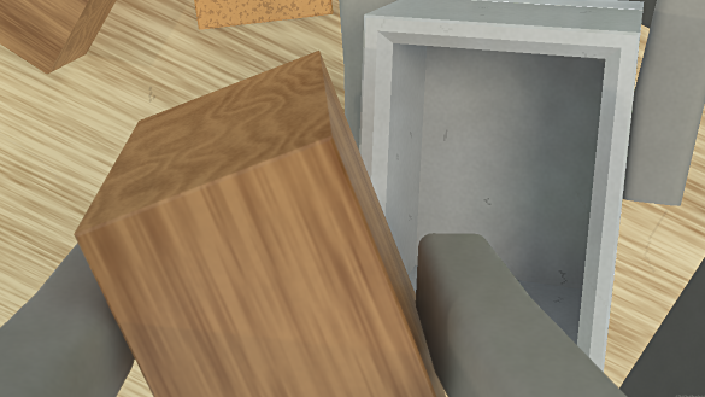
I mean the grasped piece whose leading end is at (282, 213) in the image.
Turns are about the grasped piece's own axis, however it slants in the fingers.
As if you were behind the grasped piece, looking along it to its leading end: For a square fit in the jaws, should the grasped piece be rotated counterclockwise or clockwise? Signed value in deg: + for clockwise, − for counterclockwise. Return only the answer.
22
